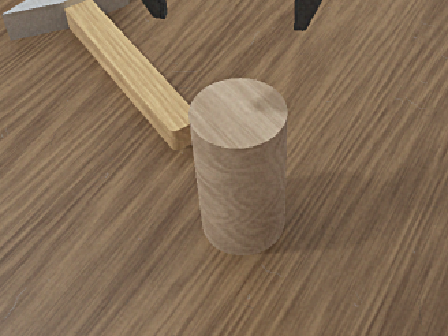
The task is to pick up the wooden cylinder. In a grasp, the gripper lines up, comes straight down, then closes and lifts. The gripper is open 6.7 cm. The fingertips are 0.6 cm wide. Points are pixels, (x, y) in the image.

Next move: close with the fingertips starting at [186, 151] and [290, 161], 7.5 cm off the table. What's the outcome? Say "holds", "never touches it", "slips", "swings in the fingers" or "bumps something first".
holds
